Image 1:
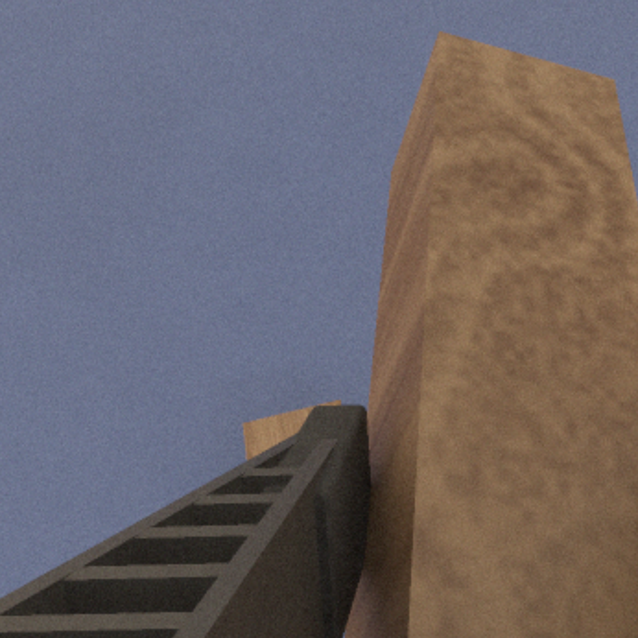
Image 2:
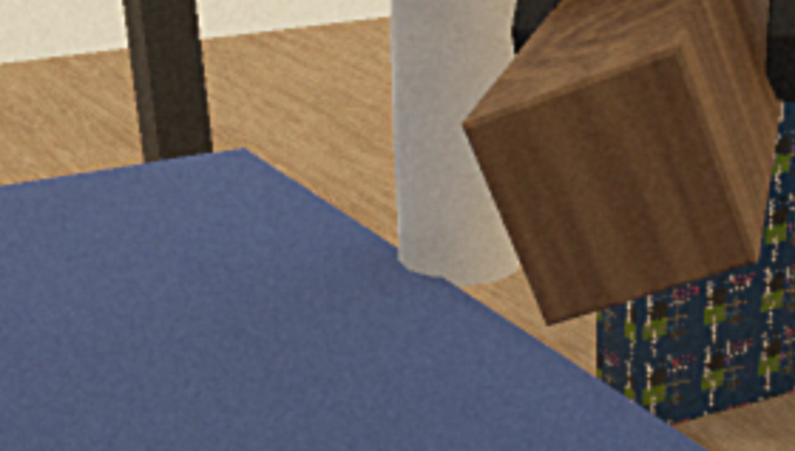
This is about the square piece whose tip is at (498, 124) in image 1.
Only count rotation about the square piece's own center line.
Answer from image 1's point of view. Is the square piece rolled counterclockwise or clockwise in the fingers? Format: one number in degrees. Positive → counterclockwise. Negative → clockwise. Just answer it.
-21
